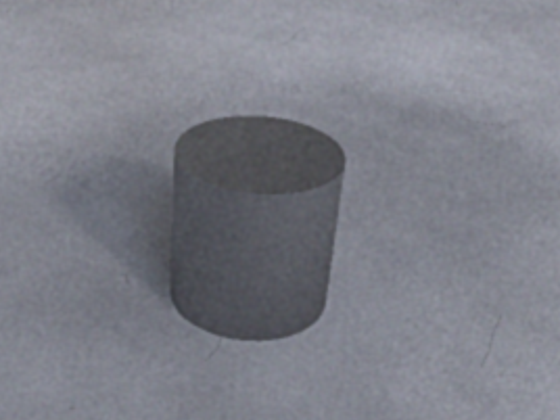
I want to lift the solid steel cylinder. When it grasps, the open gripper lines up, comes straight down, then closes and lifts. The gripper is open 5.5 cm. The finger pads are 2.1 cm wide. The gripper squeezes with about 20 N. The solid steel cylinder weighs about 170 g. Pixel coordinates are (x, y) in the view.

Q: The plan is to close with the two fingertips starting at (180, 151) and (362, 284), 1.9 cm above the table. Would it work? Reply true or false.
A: true
